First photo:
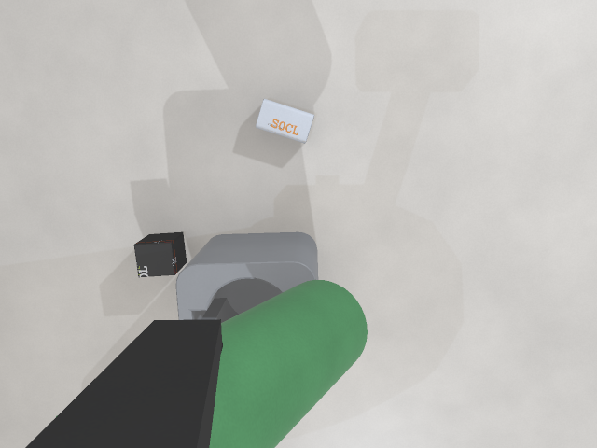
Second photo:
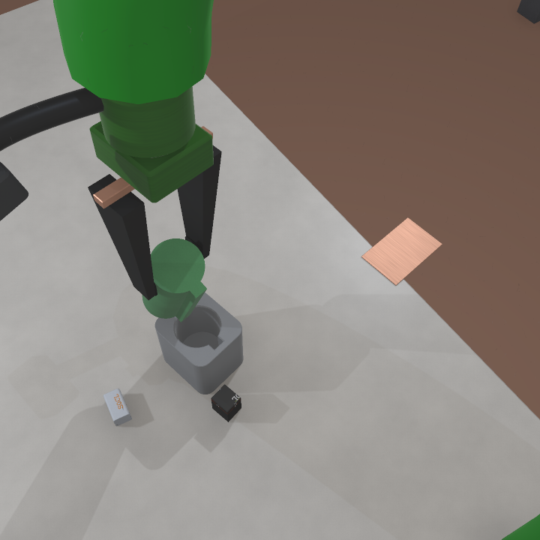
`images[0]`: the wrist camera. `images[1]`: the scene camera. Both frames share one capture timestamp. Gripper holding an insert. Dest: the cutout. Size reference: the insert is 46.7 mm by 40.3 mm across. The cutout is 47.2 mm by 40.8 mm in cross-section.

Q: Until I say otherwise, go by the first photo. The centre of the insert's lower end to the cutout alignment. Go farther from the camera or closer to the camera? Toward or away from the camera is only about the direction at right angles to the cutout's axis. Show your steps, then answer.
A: The first photo: leading end at (321, 326), cutout at (248, 321)
The second photo: leading end at (165, 296), cutout at (197, 326)
Let g be the gap along the axis, d the offset away from the first photo's camera, and s the offset to the right in the first photo
s ≈ 32.2 mm
In the first photo it looks -8.1 mm out along the axis: 0.38 g + 0.91 d - 0.15 s = -8.1
In the second photo it looks -23.4 mm across the axis (right is positive): 0.92 d - 0.39 s = -23.4
Solving: g = 19.6 mm, d = -11.8 mm
Final answer: Farther
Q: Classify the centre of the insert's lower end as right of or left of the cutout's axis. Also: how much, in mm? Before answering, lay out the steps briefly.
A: Leading end at (321, 326), cutout at (248, 321)
Gap along the axis ≈ 19.1 mm
Pushed straight in, it lands at (321, 310)
Its miss has a component of 69.6 px right
Scale that way ≈ 2.16 px/mm
Offset = 69.6 / 2.16 = 32.2 mm
Final answer: Right, 32.2 mm
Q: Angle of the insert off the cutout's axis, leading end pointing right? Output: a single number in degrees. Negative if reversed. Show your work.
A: Leading end at (321, 326)
50 mm back along its center line: (267, 366)
If it were straight, that would be at (321, 382)
The difference has a component of 55.8 px left
At about 2.96 px/mm, that's 55.8 / 2.96 = 18.9 mm
Its back end leans asin(18.9 / 50) = 22° that way, so its leading end points right
Final answer: +22
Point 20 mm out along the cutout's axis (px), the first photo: (242, 338)
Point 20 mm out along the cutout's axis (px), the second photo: (195, 315)
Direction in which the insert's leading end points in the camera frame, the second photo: [-0.22, 0.23, 0.95]
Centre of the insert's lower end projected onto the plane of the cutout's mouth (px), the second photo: (167, 306)
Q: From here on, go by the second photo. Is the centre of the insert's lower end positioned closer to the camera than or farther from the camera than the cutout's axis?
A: Farther
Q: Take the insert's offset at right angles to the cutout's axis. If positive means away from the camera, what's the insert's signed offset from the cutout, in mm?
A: +25.9 mm
